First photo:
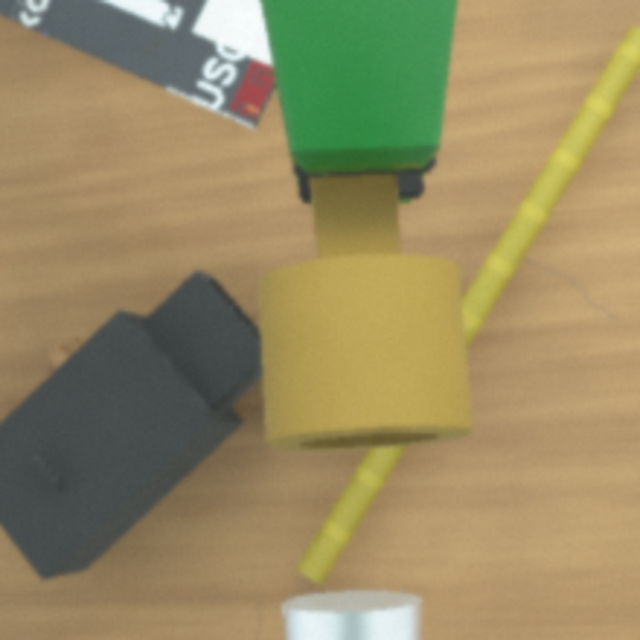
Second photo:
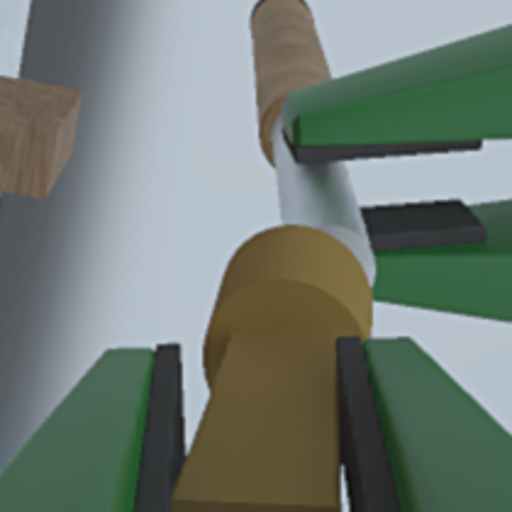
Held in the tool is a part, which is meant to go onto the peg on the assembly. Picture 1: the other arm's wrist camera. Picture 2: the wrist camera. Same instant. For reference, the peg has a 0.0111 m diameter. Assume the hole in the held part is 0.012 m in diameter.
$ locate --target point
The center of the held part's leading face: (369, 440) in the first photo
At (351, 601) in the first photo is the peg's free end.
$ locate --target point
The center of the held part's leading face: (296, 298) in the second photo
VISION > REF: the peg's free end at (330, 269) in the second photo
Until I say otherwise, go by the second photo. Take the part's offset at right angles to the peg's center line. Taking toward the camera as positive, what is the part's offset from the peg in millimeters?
2.6 mm
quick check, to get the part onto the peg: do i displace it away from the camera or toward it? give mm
away from the camera, 2.6 mm
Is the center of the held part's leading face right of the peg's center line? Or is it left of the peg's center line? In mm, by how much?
4.7 mm left
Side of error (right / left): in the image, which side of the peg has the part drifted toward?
Left
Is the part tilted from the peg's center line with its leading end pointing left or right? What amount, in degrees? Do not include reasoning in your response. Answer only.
7° right
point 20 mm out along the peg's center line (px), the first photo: (342, 350)
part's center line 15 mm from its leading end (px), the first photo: (358, 267)
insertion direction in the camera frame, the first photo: [0.04, 0.99, -0.11]
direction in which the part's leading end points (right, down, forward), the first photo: [0.06, 0.97, -0.23]
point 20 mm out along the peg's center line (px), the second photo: (346, 346)
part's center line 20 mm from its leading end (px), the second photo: (281, 394)
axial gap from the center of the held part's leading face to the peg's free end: 12.4 mm
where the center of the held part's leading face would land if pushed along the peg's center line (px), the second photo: (290, 254)
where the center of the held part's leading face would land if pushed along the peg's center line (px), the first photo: (375, 591)
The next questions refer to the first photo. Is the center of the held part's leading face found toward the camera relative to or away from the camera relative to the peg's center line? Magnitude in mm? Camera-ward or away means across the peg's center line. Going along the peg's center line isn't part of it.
5.0 mm away
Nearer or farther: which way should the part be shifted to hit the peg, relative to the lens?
Nearer
